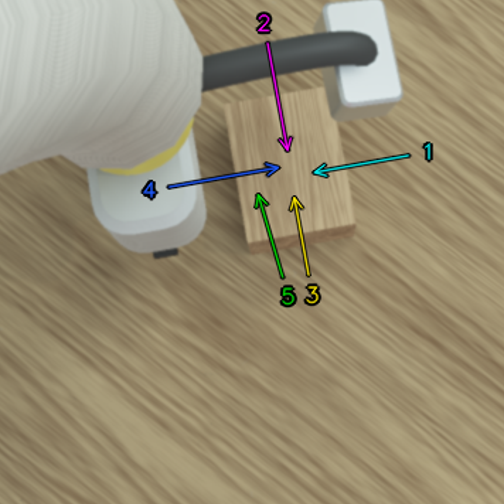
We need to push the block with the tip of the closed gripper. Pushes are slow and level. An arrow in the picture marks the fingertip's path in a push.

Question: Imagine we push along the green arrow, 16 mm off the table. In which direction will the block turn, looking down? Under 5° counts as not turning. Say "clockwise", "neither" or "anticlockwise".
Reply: clockwise
